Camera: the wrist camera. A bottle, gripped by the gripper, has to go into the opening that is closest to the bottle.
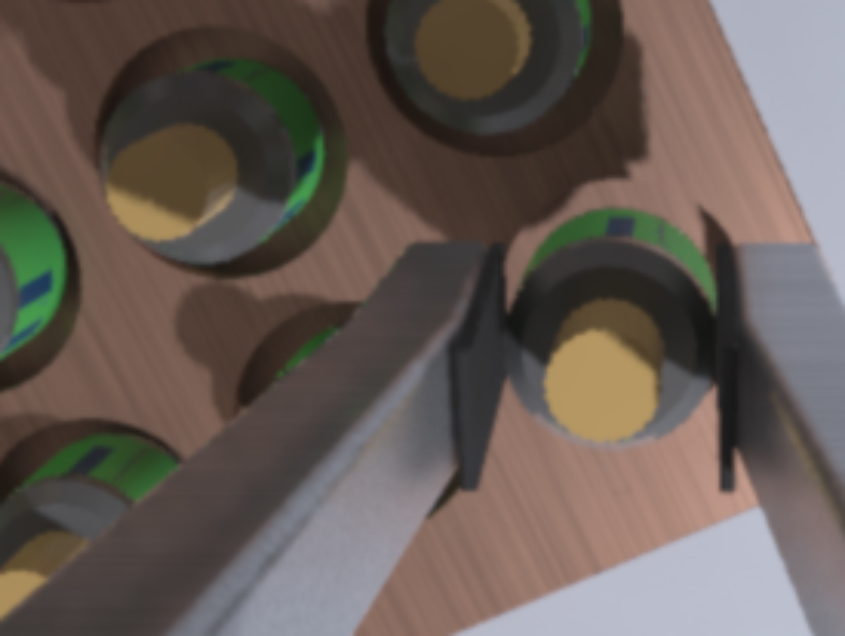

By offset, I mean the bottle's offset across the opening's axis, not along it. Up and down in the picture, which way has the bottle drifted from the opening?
Up
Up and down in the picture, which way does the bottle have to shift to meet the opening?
Down
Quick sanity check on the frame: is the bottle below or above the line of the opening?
Above
